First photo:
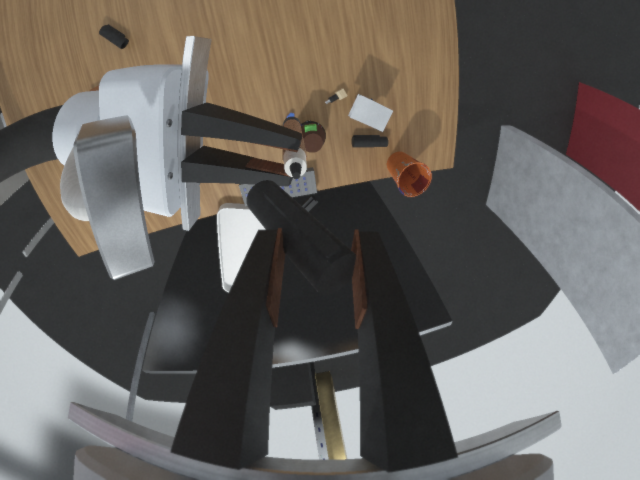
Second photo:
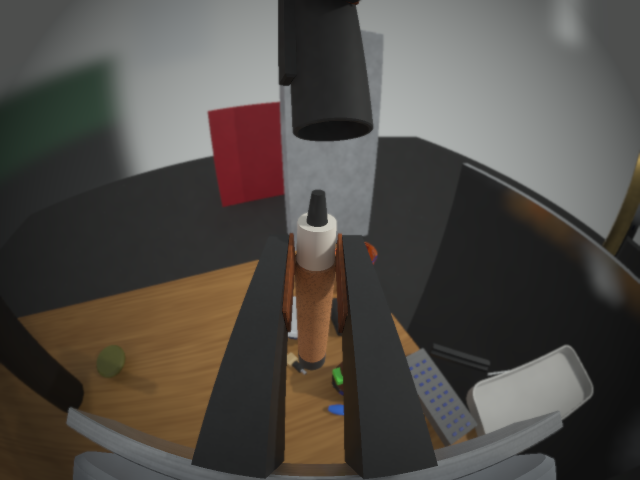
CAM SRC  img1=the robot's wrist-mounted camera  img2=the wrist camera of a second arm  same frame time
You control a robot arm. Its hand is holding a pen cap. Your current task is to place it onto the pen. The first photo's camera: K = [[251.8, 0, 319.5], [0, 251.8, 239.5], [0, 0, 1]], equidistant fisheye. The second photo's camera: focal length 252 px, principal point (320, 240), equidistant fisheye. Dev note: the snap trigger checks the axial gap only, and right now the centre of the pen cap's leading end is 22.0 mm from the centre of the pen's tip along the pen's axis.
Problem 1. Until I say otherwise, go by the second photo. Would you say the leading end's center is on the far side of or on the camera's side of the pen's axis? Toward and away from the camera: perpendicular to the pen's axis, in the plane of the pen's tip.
Camera's side
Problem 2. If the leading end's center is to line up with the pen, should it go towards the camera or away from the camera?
Away
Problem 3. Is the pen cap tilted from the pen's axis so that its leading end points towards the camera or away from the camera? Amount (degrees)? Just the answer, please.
Towards, 28 deg
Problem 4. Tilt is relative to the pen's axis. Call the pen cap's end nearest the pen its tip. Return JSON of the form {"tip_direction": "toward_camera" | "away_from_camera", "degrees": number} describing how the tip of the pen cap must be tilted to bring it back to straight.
{"tip_direction": "away_from_camera", "degrees": 28}
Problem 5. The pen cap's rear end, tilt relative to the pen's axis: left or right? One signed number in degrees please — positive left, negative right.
+7
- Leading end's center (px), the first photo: (263, 197)
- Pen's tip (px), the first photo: (296, 175)
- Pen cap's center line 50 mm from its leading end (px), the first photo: (328, 265)
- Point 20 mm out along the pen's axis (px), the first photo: (298, 195)
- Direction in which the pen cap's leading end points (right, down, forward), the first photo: [-0.58, -0.56, 0.59]
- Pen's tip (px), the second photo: (318, 192)
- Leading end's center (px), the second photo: (333, 132)
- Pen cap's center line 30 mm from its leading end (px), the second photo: (323, 24)
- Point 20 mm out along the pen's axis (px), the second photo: (321, 127)
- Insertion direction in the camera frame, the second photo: [-0.04, 0.81, 0.59]
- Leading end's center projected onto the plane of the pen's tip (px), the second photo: (327, 220)
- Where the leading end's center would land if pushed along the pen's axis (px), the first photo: (266, 175)
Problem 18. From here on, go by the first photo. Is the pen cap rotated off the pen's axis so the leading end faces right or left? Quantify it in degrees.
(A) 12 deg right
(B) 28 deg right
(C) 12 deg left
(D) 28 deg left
D
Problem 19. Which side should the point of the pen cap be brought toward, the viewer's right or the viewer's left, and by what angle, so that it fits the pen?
The viewer's right, 28°
